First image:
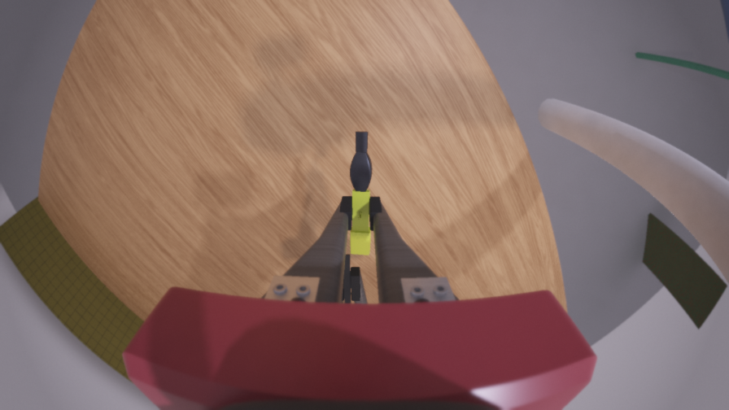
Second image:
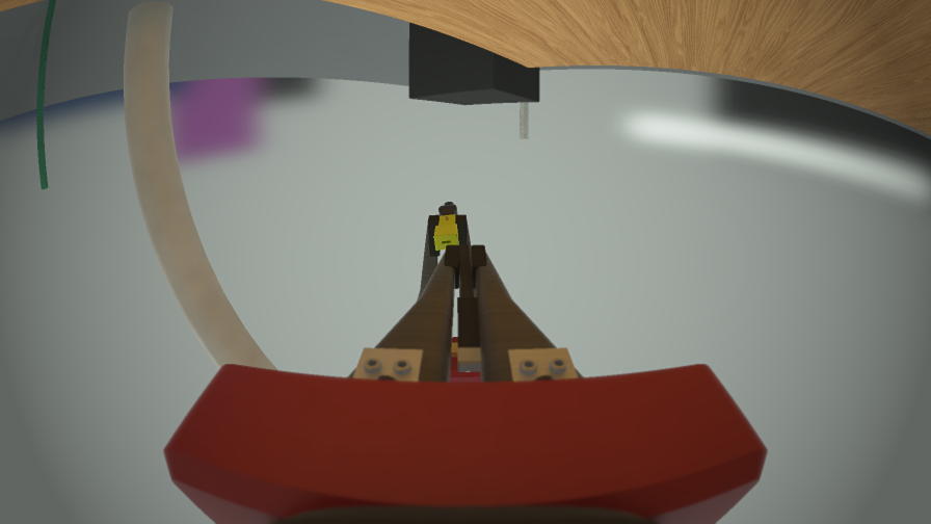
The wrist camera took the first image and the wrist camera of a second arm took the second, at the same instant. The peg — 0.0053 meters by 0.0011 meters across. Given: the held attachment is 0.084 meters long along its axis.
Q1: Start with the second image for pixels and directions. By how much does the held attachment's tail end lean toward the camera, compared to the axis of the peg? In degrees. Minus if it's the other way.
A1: 0

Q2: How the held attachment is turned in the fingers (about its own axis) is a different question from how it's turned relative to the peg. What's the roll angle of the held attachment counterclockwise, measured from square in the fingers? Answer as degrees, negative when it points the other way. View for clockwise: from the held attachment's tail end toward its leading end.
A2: -6
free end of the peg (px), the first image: (346, 254)
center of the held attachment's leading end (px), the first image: (360, 251)
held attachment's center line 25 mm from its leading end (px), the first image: (360, 220)
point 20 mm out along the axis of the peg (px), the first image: (345, 230)
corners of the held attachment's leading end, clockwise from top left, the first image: (352, 247), (370, 248), (369, 255), (350, 254)
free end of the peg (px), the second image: (464, 245)
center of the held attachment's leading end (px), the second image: (446, 242)
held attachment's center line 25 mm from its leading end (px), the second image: (447, 227)
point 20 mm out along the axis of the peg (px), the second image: (463, 233)
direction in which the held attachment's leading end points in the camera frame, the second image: [0.03, 0.42, -0.91]
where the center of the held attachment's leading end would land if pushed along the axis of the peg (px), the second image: (446, 243)
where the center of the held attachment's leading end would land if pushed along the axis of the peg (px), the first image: (360, 253)
